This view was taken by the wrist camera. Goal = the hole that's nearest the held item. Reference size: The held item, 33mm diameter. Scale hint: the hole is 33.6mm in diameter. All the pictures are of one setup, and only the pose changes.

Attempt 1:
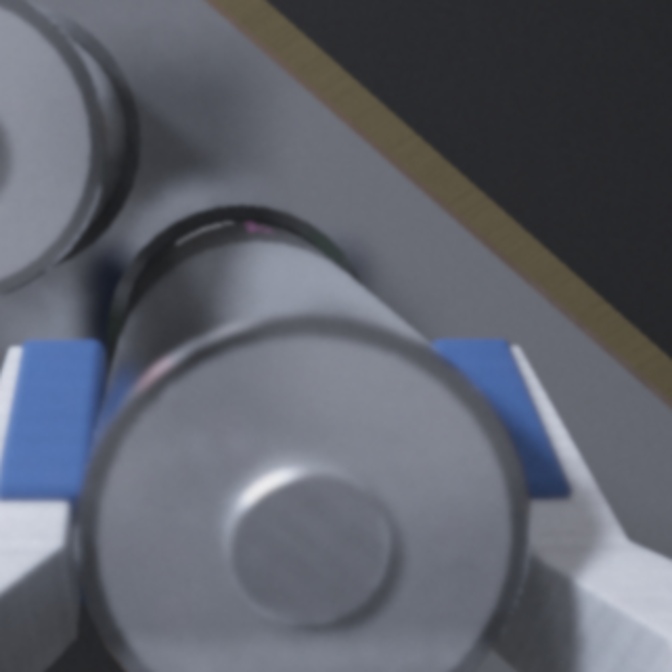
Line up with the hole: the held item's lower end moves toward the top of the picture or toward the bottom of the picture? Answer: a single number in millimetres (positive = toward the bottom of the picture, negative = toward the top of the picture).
0.0
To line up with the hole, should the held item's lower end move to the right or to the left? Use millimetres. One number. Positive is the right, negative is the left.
0.0
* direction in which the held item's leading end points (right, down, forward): [-0.02, -0.13, 0.99]

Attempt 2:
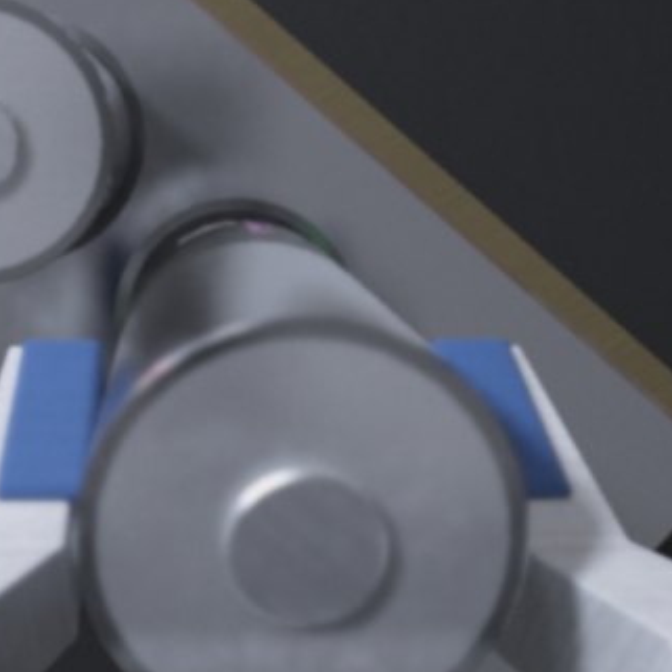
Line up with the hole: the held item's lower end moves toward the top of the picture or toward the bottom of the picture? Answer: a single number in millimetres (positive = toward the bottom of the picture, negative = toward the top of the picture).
0.0
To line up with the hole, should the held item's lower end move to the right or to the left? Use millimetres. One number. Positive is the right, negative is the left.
0.0
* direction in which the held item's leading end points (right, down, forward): [-0.01, -0.13, 0.99]

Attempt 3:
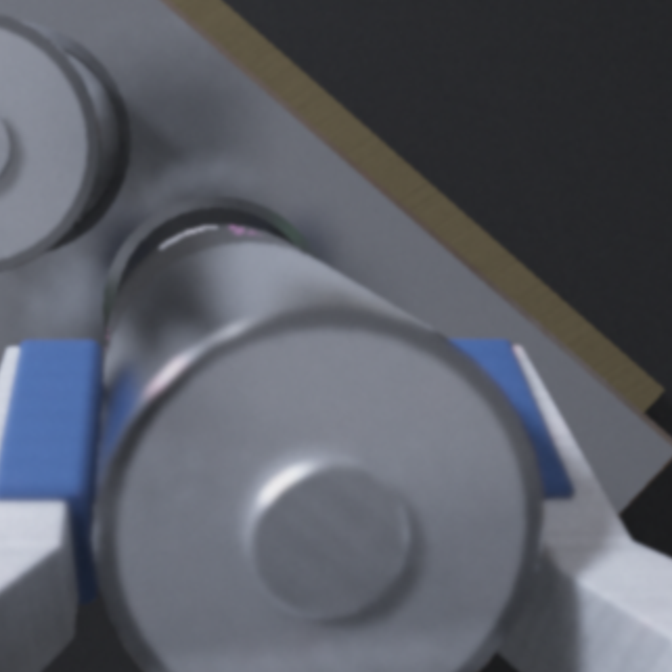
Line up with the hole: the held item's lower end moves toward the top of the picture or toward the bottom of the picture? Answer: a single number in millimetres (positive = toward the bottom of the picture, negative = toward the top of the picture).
0.0
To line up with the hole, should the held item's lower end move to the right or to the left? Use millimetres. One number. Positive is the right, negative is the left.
-0.1
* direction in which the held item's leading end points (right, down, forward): [-0.08, -0.11, 0.99]

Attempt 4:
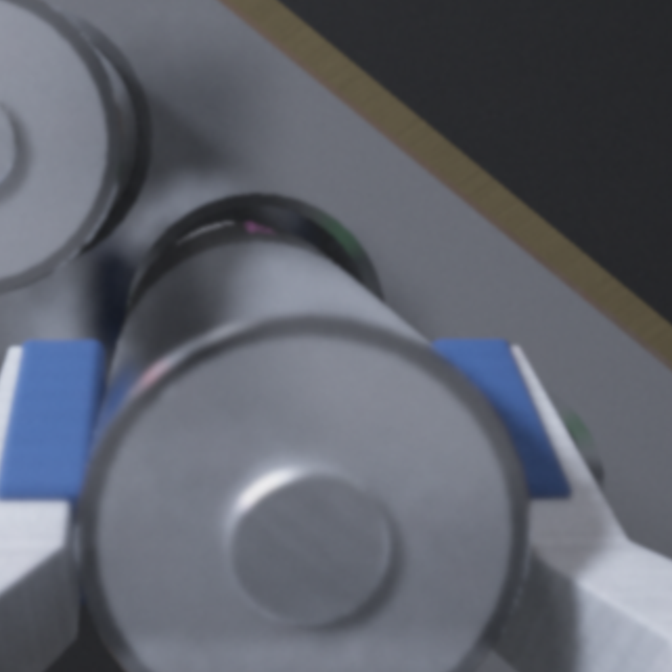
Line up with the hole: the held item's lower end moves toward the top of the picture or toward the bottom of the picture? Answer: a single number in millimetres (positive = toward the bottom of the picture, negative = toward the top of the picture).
-1.5
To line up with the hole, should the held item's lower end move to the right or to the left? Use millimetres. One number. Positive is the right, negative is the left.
+2.5
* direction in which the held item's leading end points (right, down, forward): [-0.02, -0.13, 0.99]

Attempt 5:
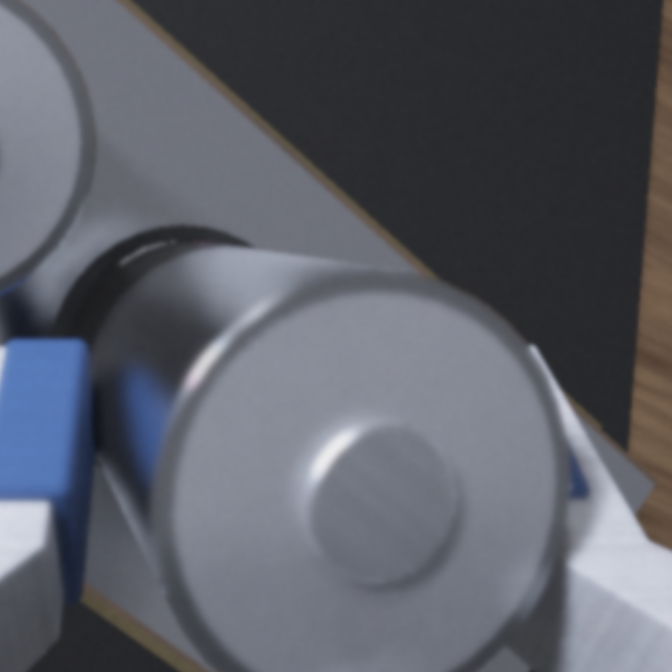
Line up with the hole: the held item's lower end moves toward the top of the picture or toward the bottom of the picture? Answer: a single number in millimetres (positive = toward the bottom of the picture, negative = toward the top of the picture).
0.0
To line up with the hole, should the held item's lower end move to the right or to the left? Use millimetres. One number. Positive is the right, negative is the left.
0.0
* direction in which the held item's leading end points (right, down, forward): [-0.24, -0.03, 0.97]

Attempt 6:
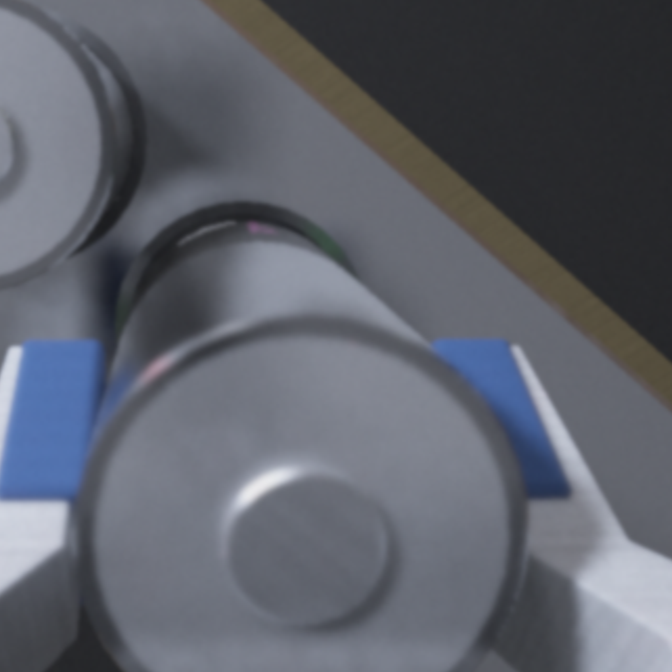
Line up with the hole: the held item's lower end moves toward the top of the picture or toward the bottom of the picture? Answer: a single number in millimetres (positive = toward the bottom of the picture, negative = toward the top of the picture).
0.0
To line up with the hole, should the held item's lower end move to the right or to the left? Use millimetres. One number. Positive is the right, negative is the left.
+0.3
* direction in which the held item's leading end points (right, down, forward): [-0.01, -0.13, 0.99]

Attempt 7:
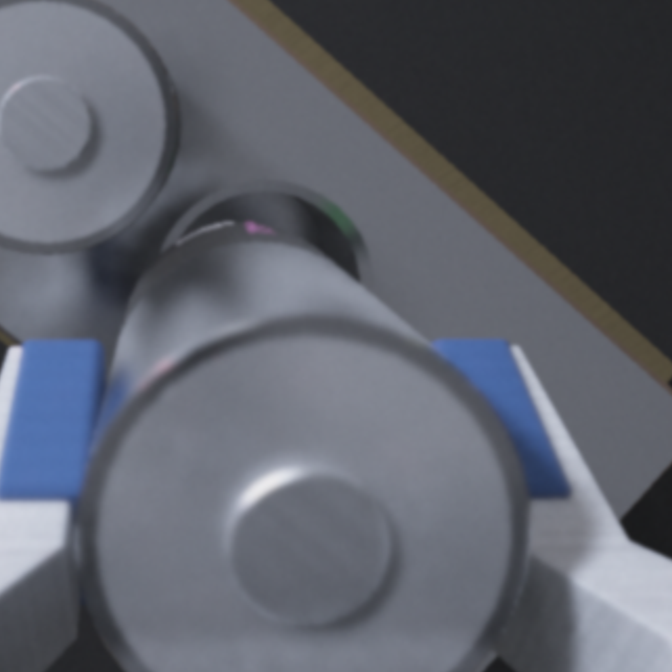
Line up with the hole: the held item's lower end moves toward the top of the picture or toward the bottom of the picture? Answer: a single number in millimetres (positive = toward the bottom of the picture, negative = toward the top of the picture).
-2.1
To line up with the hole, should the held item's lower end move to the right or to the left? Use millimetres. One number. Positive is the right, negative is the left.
+6.9
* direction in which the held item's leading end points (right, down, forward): [-0.02, -0.13, 0.99]

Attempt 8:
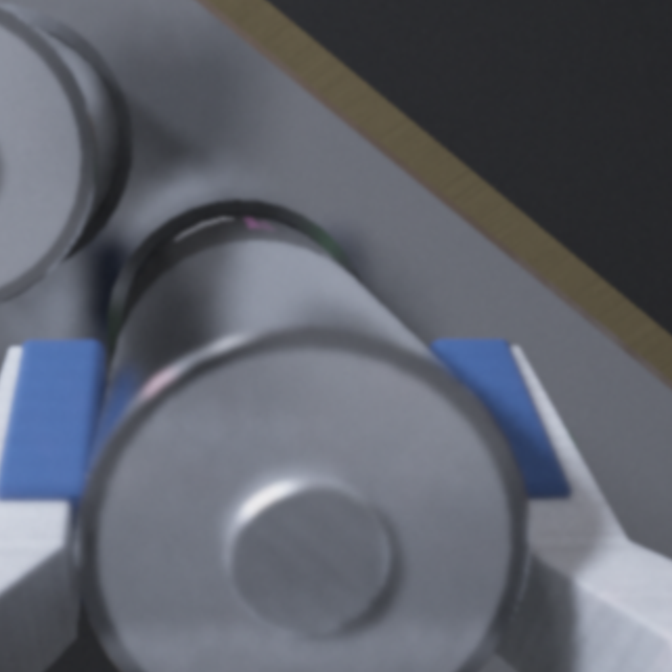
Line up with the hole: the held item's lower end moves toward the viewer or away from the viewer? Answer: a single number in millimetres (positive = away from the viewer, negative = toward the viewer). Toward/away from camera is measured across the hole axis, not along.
+0.1
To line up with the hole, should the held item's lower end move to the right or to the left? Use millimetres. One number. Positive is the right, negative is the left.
-0.1
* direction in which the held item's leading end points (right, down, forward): [-0.02, -0.15, 0.99]
